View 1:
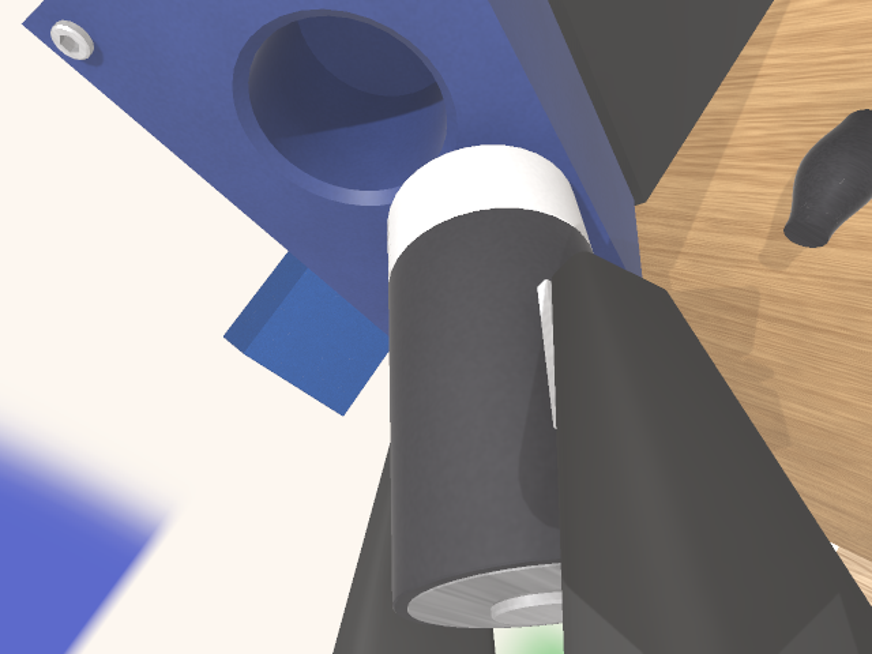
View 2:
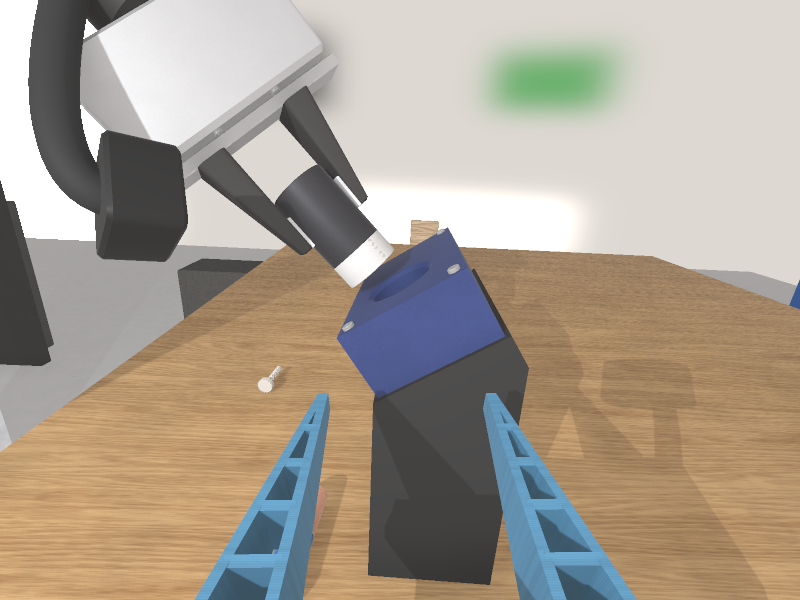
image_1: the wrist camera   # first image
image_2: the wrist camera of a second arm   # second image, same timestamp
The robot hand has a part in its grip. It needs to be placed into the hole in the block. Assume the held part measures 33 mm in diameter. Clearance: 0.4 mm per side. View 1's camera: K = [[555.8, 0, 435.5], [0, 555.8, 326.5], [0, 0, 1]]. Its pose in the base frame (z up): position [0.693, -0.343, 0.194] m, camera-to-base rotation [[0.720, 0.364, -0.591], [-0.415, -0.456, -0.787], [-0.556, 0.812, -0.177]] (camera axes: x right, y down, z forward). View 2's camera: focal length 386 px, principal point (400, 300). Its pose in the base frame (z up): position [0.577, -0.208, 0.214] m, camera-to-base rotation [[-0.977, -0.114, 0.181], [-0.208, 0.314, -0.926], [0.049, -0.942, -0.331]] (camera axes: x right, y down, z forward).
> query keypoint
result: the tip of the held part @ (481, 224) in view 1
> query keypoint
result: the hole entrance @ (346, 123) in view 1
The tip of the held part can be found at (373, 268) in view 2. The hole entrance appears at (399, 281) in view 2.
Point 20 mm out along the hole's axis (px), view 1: (319, 209)
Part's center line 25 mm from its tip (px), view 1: (499, 338)
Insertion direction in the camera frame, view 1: [0.11, -0.83, 0.54]
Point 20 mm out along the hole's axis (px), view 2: (379, 247)
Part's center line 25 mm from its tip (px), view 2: (343, 235)
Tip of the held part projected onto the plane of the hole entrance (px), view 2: (380, 281)
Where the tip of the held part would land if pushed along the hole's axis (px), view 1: (484, 191)
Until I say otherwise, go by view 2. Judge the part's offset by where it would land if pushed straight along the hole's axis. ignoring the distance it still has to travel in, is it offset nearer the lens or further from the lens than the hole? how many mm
further from the lens, 26 mm
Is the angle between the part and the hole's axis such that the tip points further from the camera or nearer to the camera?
Nearer
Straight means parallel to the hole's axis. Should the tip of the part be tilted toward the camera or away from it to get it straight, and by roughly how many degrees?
Away from the camera, 4°
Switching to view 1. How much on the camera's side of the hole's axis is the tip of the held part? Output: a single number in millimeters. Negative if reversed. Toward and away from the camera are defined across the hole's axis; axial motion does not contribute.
-8
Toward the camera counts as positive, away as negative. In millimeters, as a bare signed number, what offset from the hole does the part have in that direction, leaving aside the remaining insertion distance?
-8
